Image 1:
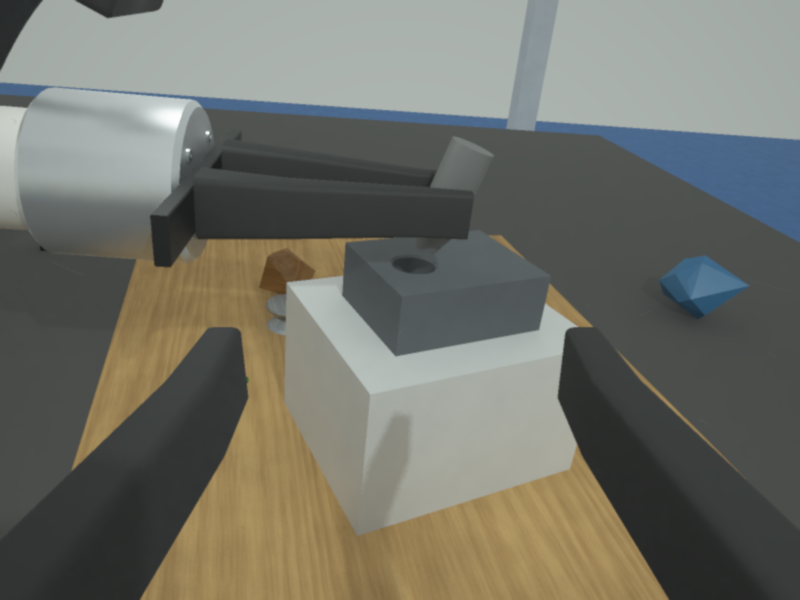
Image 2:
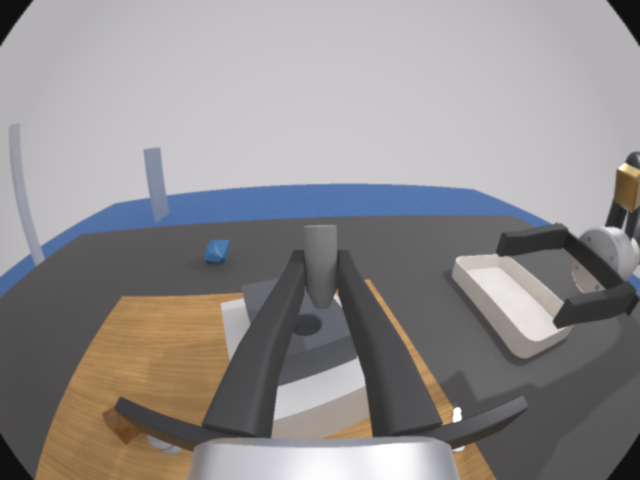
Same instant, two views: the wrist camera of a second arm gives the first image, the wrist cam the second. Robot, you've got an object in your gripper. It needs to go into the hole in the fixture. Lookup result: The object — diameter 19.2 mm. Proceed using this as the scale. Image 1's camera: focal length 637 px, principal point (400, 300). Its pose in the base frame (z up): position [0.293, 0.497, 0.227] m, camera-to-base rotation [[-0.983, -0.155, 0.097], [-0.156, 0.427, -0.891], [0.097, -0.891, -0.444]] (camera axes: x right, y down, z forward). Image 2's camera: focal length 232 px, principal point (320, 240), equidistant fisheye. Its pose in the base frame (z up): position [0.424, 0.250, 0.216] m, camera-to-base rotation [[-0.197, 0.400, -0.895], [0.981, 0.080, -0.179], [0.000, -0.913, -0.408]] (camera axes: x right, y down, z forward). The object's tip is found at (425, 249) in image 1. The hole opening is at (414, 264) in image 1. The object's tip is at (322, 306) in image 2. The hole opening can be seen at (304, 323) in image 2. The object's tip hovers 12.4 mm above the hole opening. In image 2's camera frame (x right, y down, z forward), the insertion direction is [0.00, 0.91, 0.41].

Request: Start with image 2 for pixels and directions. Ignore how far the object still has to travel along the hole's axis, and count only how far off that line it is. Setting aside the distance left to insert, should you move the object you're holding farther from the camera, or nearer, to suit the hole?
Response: Nearer
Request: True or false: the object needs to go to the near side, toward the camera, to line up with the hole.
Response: True
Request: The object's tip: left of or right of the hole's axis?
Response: right
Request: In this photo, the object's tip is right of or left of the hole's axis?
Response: right
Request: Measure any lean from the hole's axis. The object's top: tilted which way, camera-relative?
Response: Away from the camera.
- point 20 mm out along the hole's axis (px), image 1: (418, 224)
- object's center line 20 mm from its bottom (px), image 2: (321, 275)
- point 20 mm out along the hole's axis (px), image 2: (303, 299)
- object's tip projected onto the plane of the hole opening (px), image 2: (321, 320)
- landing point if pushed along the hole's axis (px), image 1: (422, 274)
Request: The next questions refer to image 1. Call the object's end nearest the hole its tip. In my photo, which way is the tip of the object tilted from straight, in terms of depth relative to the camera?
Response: Toward the camera
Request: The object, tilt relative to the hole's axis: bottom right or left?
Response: left
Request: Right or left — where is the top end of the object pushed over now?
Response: It is pushed over to the right.
